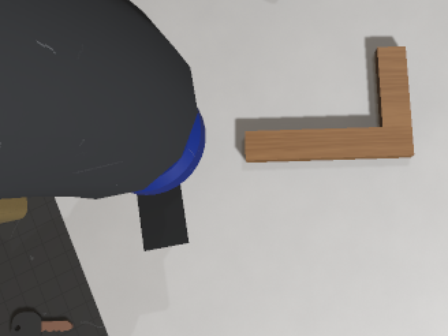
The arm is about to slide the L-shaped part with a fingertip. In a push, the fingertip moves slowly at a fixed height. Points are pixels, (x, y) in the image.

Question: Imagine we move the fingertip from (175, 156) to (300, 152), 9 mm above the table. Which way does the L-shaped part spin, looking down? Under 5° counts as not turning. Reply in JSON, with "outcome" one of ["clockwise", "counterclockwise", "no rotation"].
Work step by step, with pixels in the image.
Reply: In the image, it goes mostly right.
The center of mass is at (350, 125).
The push's line passes below the center of mass.
Pushing right, below the center of mass, turns it counterclockwise.
Answer: {"outcome": "counterclockwise"}
